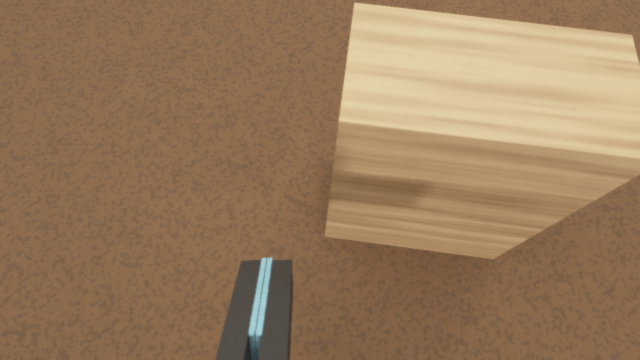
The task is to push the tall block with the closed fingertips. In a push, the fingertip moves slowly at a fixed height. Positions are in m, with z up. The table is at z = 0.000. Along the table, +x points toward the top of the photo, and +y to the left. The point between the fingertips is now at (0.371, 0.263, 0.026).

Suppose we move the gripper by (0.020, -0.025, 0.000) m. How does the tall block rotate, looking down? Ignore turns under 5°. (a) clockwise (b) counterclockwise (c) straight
a

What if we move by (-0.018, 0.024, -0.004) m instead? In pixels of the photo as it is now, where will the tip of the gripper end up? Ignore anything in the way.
(164, 352)

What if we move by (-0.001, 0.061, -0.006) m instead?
(34, 282)
